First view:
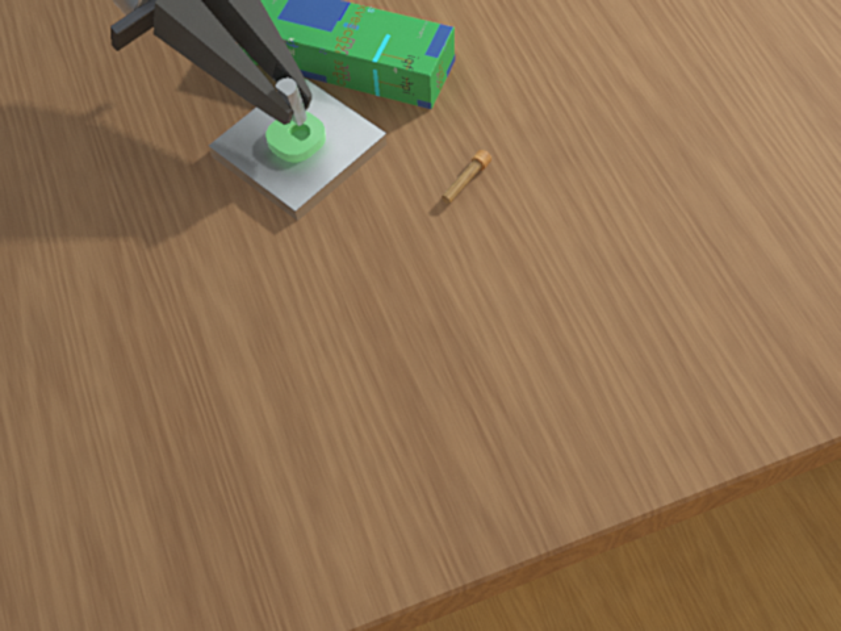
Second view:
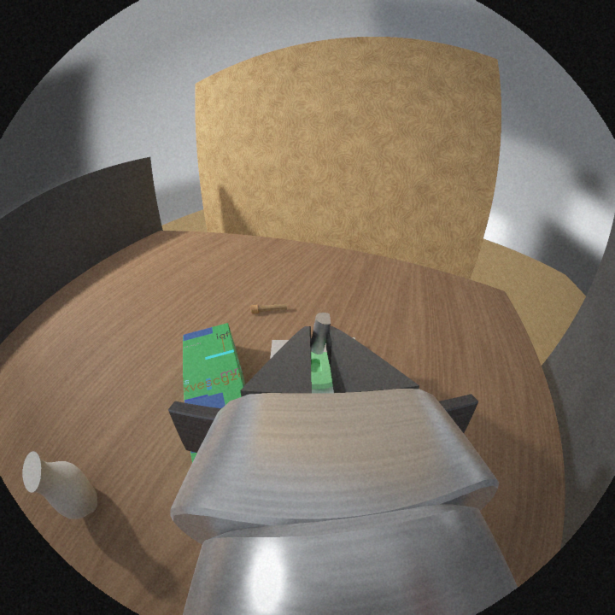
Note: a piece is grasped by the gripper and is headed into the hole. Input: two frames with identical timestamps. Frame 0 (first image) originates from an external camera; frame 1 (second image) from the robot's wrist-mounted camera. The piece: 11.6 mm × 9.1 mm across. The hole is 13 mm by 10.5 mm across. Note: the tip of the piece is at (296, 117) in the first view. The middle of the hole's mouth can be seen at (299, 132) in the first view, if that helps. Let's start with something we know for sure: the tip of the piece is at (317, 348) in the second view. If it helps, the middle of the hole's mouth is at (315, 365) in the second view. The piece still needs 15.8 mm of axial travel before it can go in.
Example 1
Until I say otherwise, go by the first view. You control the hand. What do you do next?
Tilt the piece's rear end 6 deg right and 5 deg farther from the camera, pivoting on its leading end. Roll it 2 deg counterclockwise, as seen from its rear end. Shift the piece 3.0 mm farther from the camera. Then slide it straight in.
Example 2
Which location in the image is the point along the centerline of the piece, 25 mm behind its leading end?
(287, 90)
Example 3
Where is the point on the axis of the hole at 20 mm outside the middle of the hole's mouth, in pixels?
(294, 108)
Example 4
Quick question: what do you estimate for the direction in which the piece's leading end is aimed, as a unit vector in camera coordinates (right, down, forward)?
[0.12, 0.44, 0.89]
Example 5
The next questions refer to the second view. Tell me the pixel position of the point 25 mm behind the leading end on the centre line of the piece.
(324, 321)
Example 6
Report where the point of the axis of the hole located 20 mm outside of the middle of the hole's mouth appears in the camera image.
(316, 347)
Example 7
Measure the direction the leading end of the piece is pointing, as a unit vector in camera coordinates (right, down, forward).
[-0.13, 0.80, 0.59]
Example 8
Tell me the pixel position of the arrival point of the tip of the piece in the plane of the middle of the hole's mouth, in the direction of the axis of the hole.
(317, 362)
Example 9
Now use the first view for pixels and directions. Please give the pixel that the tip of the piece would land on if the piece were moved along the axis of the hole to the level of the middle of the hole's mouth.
(300, 136)
